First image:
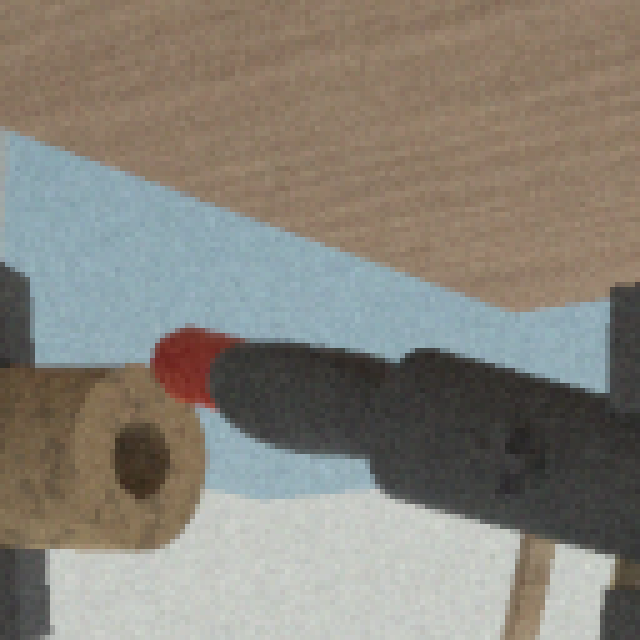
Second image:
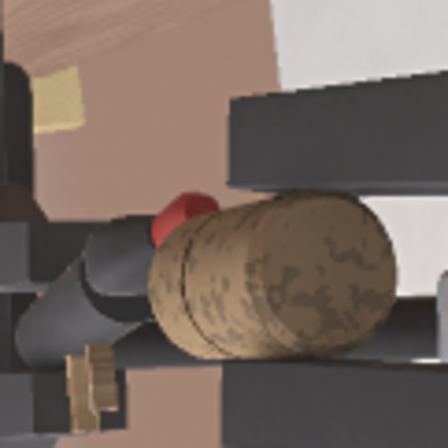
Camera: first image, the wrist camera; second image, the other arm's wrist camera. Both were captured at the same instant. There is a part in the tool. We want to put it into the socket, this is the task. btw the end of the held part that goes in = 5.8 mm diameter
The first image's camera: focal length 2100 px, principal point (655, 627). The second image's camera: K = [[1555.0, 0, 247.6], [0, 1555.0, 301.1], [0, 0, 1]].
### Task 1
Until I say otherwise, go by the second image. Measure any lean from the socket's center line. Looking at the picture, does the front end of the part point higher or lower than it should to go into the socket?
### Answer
higher
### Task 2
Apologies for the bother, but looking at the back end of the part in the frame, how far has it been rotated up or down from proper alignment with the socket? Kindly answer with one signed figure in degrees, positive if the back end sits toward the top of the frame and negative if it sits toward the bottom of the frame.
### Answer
-12°
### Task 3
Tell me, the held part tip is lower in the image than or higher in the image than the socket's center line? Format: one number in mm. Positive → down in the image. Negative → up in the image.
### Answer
-7
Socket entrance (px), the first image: (141, 458)
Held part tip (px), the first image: (170, 358)
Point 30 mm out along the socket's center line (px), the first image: (458, 461)
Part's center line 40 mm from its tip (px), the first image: (601, 473)
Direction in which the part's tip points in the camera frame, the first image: [-0.83, -0.25, 0.49]
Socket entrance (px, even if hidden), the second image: (217, 286)
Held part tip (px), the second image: (203, 212)
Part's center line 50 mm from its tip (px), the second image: (61, 329)
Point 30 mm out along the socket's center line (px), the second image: (117, 300)
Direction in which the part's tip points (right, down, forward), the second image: [0.39, -0.25, -0.89]
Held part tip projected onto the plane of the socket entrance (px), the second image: (213, 209)
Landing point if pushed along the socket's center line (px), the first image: (144, 359)
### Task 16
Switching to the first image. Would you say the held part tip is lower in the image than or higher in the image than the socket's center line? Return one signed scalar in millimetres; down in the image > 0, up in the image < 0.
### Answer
-8
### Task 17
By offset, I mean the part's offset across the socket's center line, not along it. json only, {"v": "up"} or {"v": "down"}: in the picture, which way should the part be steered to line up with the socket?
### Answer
{"v": "down"}
